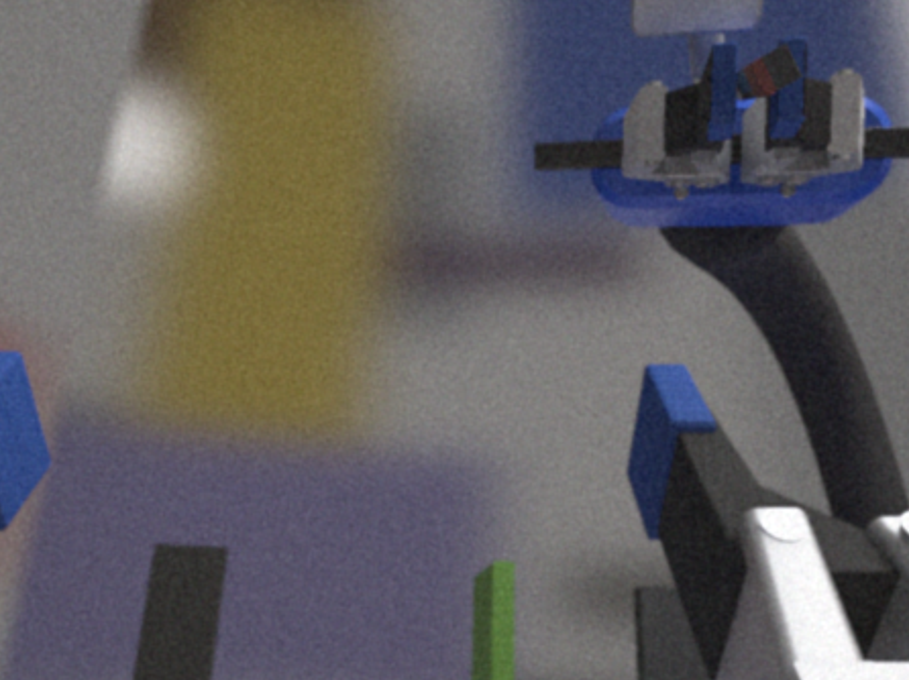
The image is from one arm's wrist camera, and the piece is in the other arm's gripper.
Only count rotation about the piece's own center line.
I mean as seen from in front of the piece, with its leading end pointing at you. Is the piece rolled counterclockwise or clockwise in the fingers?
counterclockwise
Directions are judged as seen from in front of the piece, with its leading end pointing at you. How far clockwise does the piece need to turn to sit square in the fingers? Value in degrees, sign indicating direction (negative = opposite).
26.9
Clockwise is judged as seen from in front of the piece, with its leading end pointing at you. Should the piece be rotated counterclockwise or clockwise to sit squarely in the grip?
clockwise
